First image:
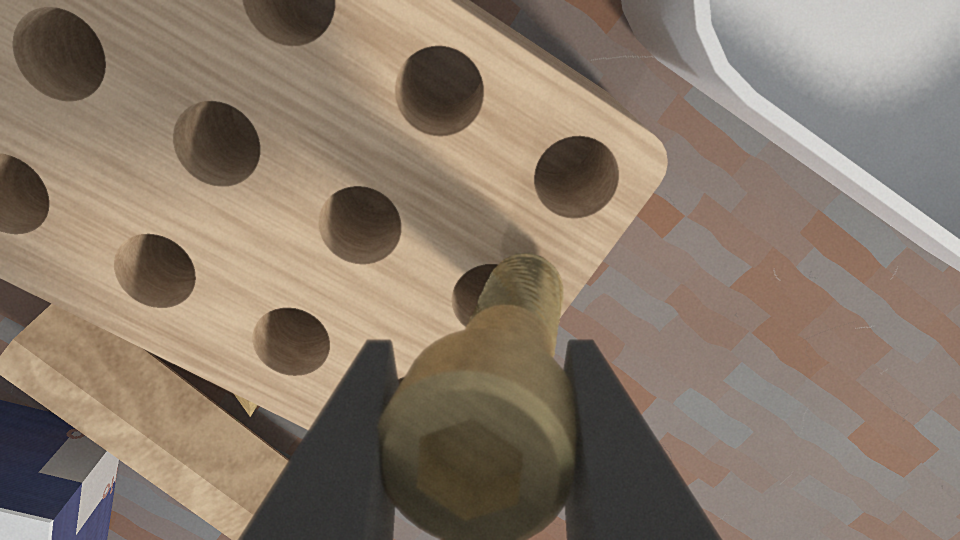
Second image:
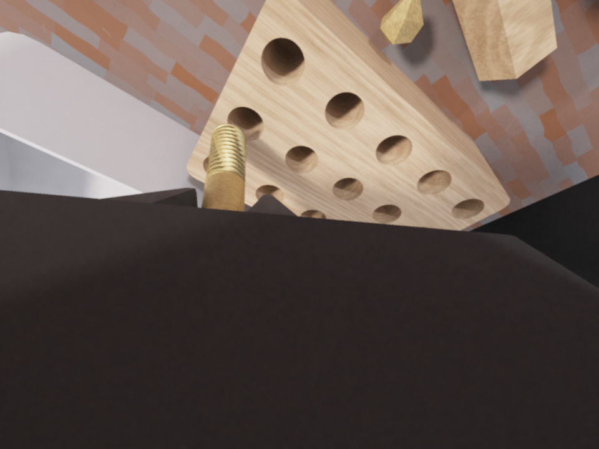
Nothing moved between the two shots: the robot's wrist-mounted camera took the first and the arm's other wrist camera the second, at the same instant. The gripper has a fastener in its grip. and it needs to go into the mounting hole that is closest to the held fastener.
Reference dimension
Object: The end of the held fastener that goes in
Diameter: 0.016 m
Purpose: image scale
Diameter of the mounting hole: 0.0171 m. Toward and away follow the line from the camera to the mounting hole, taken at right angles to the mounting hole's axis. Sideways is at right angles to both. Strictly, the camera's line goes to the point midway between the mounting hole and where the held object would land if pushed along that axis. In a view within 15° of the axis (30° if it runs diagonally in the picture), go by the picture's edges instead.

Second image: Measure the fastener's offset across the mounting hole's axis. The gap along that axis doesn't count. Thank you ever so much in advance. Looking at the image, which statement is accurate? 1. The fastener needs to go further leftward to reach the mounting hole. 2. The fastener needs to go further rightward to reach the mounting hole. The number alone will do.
2

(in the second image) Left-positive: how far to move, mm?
-4.4 mm

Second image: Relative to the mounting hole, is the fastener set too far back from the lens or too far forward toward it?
Too far back from the lens, 7.4 mm.

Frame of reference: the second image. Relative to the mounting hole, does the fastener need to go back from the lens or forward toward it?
Forward toward the lens, 7.4 mm.

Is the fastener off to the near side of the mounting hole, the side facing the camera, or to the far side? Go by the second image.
far

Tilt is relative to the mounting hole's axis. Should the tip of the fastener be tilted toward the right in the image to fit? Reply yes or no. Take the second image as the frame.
yes
